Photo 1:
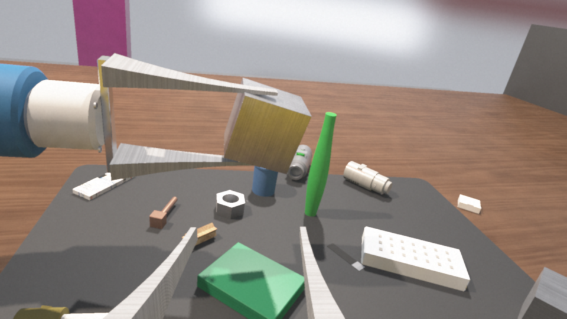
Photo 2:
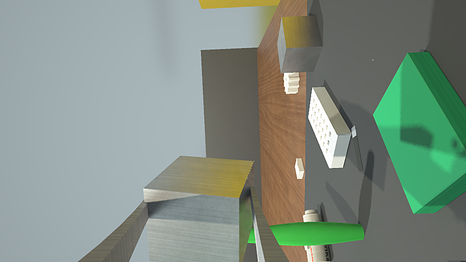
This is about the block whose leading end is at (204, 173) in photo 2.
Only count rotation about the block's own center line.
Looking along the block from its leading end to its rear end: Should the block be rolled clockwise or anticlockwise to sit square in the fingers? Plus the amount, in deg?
13 degrees anticlockwise
